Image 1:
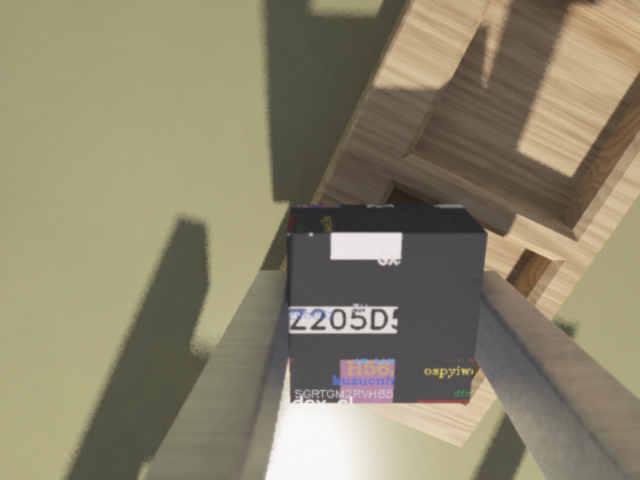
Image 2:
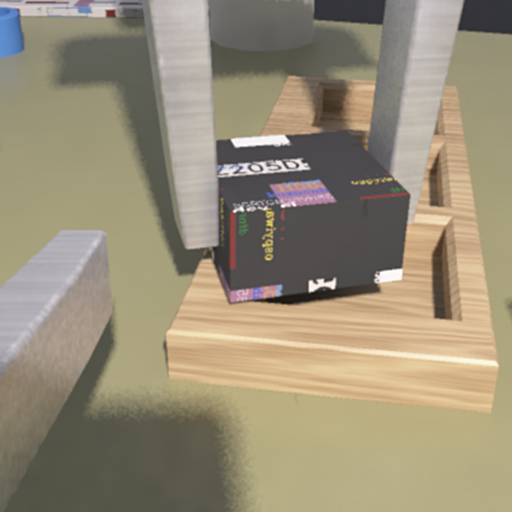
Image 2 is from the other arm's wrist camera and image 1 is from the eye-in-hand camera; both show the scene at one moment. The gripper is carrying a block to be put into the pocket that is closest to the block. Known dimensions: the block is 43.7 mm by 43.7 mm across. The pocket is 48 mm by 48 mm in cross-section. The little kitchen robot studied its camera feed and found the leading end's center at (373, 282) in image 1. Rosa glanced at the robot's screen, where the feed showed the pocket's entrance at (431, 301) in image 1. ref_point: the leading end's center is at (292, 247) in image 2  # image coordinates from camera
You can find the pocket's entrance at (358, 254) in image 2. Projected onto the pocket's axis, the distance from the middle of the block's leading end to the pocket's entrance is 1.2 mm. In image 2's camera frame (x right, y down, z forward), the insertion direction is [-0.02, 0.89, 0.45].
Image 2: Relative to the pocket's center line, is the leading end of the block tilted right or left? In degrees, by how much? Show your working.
Leading end at (292, 247)
20 mm back along its center line: (295, 179)
If it were straight, that would be at (293, 180)
The difference has a component of 1.5 px right
At about 3.91 px/mm, that's 1.5 / 3.91 = 0.4 mm
Its tail end leans asin(0.4 / 20) = 1° that way, so its leading end points left
Answer: 1° left
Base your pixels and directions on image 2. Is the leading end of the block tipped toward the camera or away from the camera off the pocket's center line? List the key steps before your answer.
Leading end at (292, 247)
20 mm back along its center line: (295, 179)
If it were straight, that would be at (293, 180)
The difference has a component of 0.9 px away from the camera
At about 1.7 px/mm, that's 0.9 / 1.7 = 0.5 mm
Its tail end leans asin(0.5 / 20) = 1° that way, so its leading end points toward the camera
Answer: Toward
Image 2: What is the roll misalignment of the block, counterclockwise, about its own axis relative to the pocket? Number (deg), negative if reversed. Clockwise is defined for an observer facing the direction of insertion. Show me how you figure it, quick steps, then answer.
Across its leading end, its midline runs from (212, 257) to (368, 239)
Matched to the pocket, that would run from (212, 239) to (374, 255)
So it's rolled about 25° counterclockwise
Answer: 25
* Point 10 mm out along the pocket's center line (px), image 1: (438, 318)
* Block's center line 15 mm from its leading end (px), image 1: (379, 306)
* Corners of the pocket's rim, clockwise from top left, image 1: (394, 188), (555, 263), (464, 398), (316, 337)
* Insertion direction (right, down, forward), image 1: [0.03, -0.35, 0.94]
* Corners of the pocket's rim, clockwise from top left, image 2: (282, 206), (446, 219), (453, 315), (252, 297)
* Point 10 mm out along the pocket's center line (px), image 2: (360, 221)
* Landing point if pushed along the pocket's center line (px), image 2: (292, 251)
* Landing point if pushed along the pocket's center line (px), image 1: (373, 280)
